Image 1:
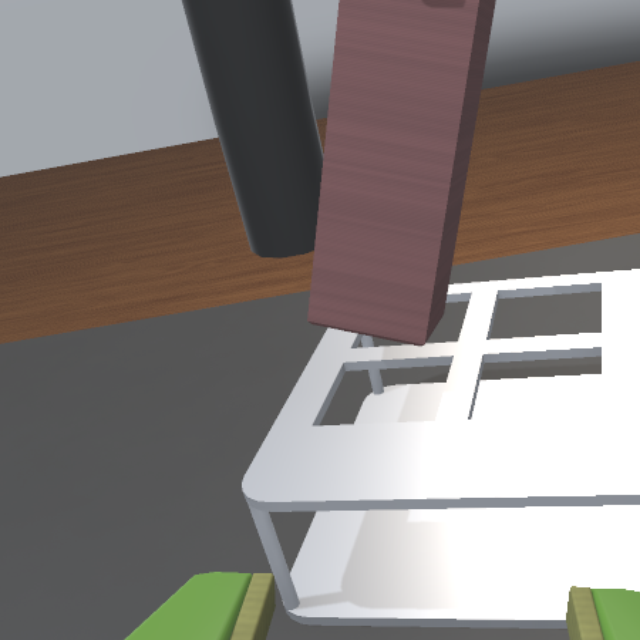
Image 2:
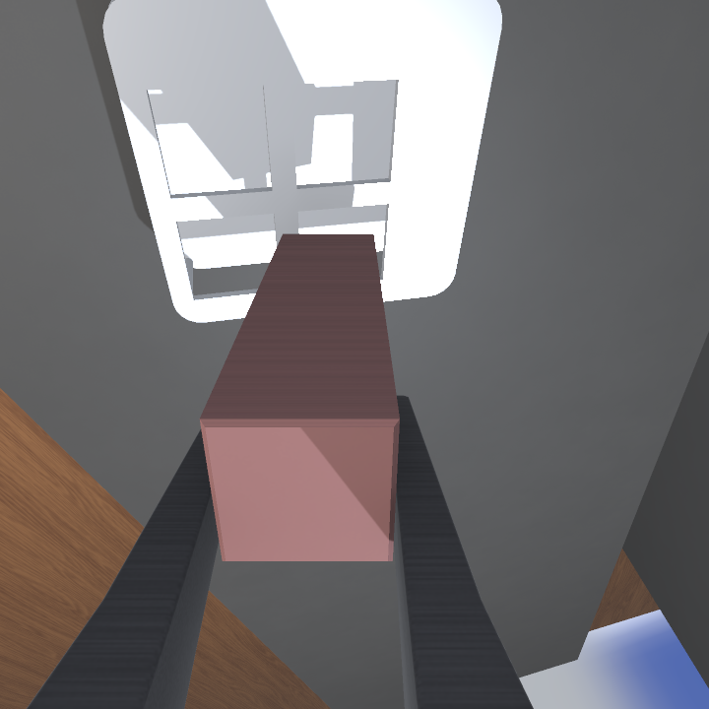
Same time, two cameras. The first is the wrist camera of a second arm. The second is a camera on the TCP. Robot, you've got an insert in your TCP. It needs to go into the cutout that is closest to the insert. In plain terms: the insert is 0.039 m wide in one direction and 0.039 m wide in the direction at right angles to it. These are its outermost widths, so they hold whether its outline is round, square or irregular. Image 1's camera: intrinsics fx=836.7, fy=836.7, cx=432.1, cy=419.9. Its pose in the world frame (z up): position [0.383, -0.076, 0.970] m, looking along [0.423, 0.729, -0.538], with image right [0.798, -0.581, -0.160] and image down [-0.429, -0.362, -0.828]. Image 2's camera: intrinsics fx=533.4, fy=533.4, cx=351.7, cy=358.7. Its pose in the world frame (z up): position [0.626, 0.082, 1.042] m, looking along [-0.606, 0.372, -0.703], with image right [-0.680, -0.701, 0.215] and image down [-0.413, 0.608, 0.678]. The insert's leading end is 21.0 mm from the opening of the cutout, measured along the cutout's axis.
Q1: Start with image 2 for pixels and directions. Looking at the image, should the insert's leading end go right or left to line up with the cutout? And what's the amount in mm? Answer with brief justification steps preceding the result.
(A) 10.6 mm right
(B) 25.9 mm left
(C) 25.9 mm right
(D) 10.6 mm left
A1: Tip at (329, 276), cutout at (343, 247)
Gap along the axis ≈ 21.0 mm
Pushed straight in, it lands at (321, 251)
Its miss has a component of 22.3 px left
Scale that way ≈ 2.1 px/mm
Offset = 22.3 / 2.1 = 10.6 mm
Final answer: A
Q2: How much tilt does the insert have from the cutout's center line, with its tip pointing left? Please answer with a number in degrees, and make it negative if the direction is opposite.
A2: -7
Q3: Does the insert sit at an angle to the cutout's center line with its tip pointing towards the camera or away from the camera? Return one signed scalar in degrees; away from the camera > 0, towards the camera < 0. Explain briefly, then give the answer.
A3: Tip at (329, 276)
50 mm back along its center line: (324, 321)
If it were straight, that would be at (353, 351)
The difference has a component of 32.2 px towards the camera
At about 1.98 px/mm, that's 32.2 / 1.98 = 16.3 mm
Its back end leans asin(16.3 / 50) = 19° that way, so its tip points away from the camera
Final answer: 19
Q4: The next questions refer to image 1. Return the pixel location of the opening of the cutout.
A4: (385, 389)
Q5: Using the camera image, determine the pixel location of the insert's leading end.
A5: (379, 320)
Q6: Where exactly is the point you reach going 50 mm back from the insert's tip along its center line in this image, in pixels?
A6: (399, 171)
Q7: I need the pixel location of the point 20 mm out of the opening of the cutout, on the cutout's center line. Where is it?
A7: (374, 338)
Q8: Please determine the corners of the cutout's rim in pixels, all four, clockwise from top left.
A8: (343, 362), (453, 355), (435, 420), (311, 426)
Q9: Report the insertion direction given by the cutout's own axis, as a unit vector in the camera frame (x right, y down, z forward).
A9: [0.16, 0.83, 0.54]
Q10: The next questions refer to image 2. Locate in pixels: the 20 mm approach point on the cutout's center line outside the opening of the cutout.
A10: (352, 271)
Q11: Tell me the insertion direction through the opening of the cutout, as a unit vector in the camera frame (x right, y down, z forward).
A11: [-0.21, -0.68, 0.70]
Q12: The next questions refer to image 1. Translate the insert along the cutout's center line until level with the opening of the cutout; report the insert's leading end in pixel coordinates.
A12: (390, 373)
